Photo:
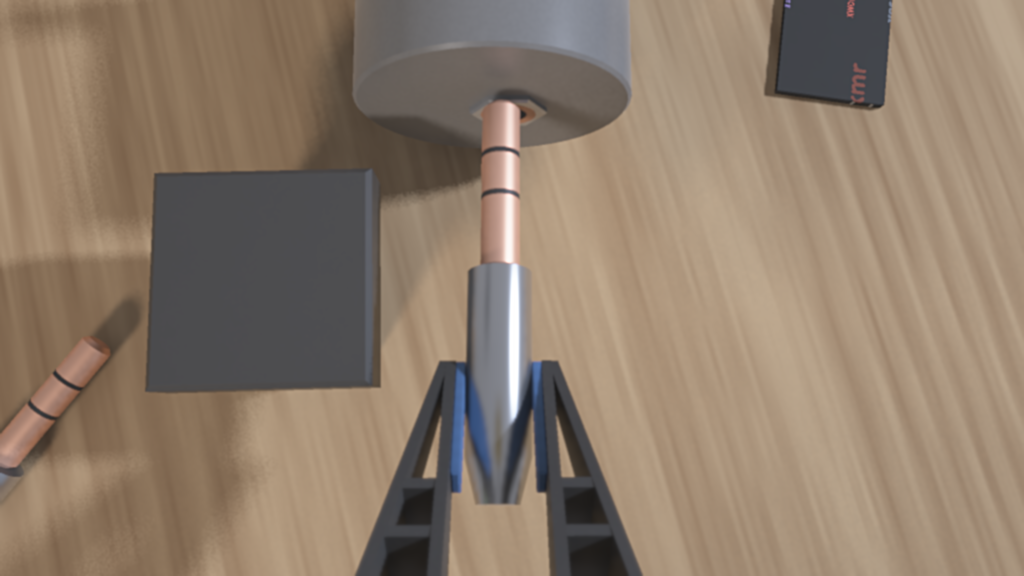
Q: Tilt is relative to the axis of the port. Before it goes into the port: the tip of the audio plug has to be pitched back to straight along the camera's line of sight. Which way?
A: Toward the lens
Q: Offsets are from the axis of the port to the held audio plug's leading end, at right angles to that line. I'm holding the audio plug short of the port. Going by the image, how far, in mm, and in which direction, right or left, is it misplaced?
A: 1.2 mm, left
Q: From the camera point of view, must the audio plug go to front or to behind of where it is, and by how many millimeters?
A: To behind, 8.3 mm
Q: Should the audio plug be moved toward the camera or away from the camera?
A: away from the camera
